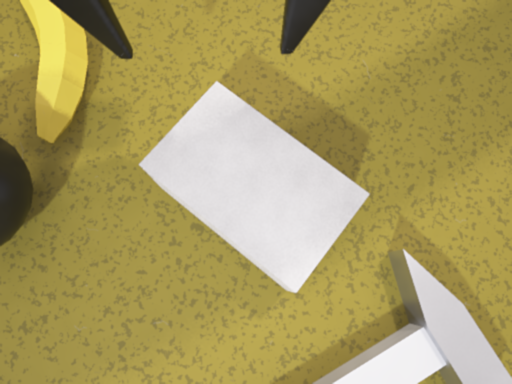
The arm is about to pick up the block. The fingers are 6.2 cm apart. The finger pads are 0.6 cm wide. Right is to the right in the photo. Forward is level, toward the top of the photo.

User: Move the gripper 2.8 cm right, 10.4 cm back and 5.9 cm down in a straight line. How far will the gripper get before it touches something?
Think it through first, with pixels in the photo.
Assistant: Path of the gripper's tip: (206, 51) to (269, 301)
Height above the table: 7.2 cm to 1.3 cm
After 5.8 cm, a finger hits the block at (171, 179).
Answer: About 5.8 cm
